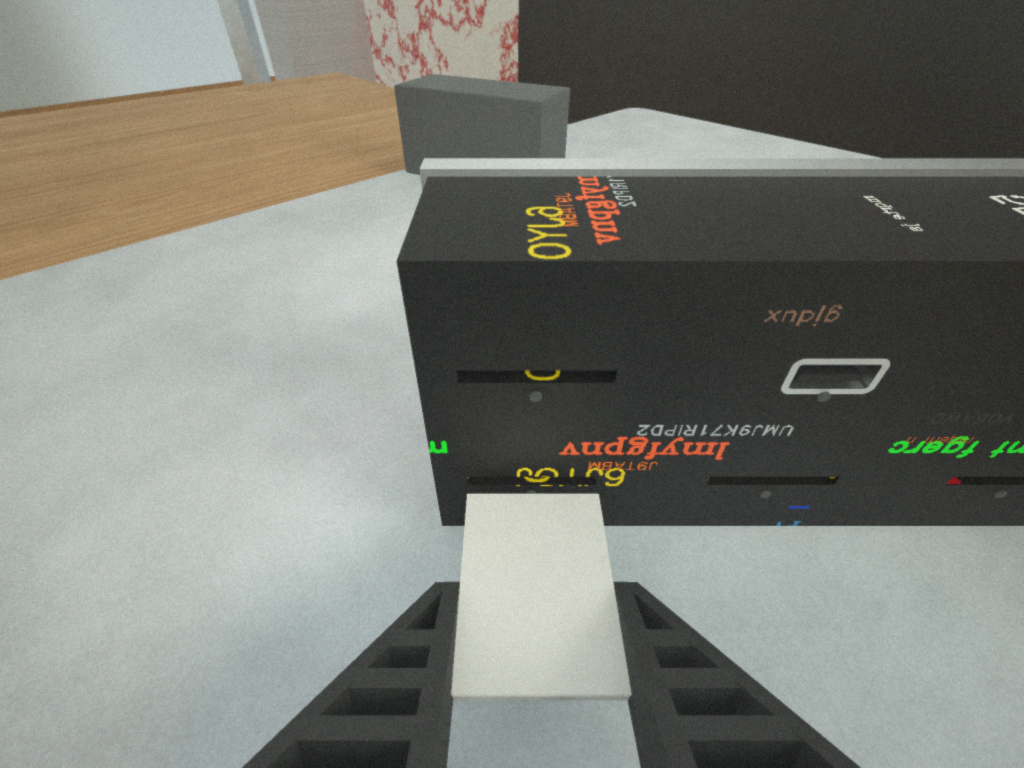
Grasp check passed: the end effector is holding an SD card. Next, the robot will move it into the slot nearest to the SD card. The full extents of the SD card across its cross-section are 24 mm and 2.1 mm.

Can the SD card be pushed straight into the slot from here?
Yes. It's lined up and straight, so slide it straight in.
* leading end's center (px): (532,496)
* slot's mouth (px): (531,480)
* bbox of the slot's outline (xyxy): [466, 476, 596, 484]
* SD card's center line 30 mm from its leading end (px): (540,681)
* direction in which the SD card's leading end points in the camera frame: [0.00, -0.66, 0.75]
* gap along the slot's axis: 3.4 mm
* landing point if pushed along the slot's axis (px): (532,481)
